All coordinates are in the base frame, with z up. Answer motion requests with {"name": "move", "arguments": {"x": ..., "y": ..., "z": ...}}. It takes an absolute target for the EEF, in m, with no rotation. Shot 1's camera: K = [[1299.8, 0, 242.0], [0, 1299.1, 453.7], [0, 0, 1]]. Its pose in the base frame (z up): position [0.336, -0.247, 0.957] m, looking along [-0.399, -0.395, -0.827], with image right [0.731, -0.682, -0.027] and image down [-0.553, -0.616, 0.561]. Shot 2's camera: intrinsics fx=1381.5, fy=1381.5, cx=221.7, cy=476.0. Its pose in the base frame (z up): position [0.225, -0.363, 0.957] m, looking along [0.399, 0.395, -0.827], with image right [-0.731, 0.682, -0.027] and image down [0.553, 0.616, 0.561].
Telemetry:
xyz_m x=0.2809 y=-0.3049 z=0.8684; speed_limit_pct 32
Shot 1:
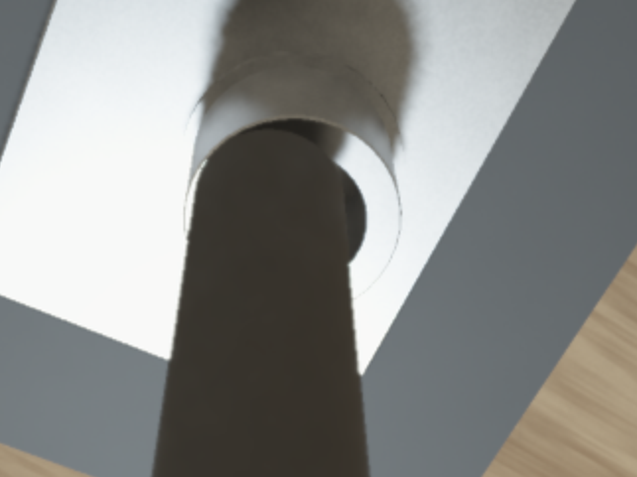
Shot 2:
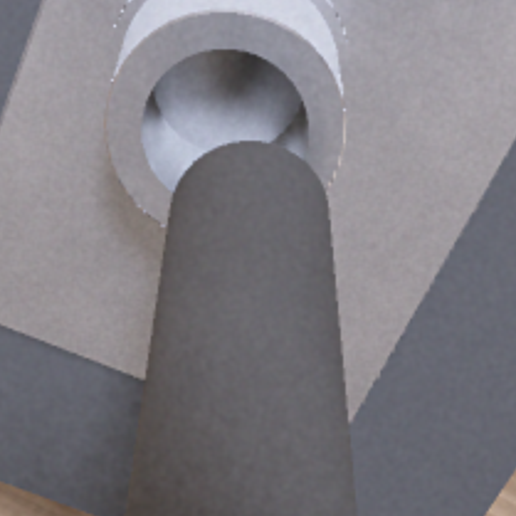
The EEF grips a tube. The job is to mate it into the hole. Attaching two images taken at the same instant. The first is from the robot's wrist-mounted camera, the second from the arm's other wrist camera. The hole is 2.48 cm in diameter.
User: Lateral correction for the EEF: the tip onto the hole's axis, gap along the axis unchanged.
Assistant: {"name": "move", "arguments": {"x": 0.2780, "y": -0.3137, "z": 0.8684}}
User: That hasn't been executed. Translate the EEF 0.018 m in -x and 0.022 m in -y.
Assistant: {"name": "move", "arguments": {"x": 0.2629, "y": -0.3269, "z": 0.8684}}
